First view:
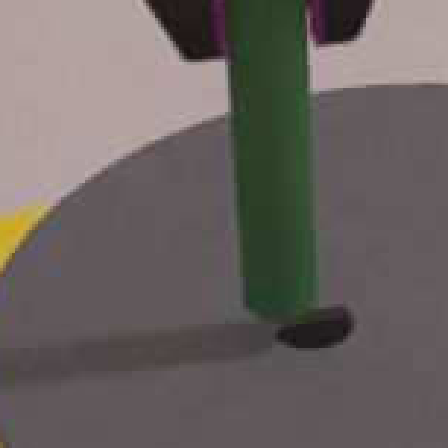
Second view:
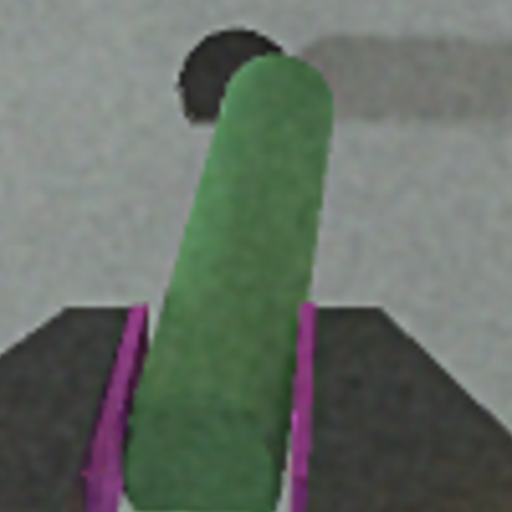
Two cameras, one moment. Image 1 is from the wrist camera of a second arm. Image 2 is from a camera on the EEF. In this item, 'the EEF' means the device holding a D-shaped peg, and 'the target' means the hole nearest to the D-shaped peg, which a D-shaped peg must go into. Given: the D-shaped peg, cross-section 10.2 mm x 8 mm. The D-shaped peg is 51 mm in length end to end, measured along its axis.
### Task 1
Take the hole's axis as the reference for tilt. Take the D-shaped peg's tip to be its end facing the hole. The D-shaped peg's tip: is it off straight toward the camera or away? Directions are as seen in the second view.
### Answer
Toward, by 4°.
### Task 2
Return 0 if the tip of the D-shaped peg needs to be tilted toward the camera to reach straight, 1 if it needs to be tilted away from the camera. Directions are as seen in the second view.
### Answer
1
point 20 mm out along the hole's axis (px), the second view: (221, 177)
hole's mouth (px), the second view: (237, 88)
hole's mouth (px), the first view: (313, 324)
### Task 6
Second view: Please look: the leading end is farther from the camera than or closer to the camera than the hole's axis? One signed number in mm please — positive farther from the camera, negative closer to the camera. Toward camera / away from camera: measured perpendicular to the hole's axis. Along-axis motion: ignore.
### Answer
-0.7
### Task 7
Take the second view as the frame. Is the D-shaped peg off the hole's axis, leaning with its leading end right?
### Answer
yes
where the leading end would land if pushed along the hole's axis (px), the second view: (281, 88)
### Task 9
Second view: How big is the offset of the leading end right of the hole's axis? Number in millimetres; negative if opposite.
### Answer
+4.1
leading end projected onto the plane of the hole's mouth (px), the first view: (283, 328)
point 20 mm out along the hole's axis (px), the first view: (301, 199)
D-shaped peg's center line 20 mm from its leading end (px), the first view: (273, 169)
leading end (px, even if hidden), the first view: (280, 303)
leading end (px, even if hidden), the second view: (279, 105)
